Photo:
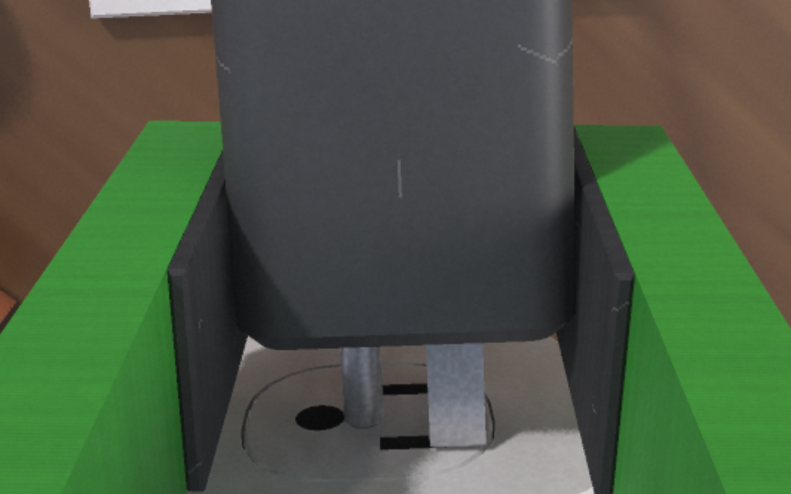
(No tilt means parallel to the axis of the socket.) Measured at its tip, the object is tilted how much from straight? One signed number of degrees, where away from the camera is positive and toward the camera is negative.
-2°
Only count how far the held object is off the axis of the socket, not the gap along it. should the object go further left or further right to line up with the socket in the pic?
further left
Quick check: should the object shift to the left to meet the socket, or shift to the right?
It should shift to the left.
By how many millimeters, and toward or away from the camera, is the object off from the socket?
1.9 mm toward the camera.
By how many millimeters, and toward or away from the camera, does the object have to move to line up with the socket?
1.9 mm away from the camera.
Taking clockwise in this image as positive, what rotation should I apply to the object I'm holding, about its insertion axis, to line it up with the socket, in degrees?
-3°
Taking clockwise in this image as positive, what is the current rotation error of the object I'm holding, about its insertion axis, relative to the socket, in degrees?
+3°
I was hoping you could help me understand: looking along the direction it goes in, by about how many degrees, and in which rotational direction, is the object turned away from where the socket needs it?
3° clockwise
